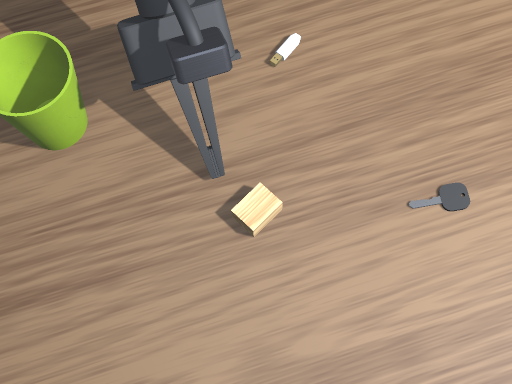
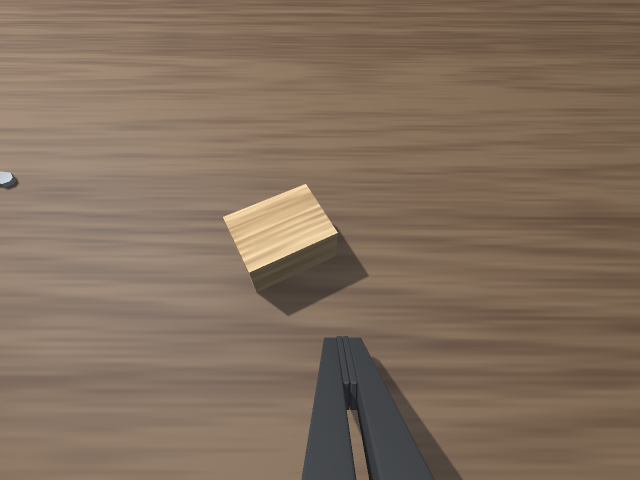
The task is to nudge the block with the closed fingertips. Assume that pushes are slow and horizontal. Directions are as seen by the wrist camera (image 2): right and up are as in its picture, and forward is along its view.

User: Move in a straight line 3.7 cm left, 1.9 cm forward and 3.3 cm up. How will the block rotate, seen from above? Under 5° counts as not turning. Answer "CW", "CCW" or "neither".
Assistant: CW

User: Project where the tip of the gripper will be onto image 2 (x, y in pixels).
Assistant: [255, 260]
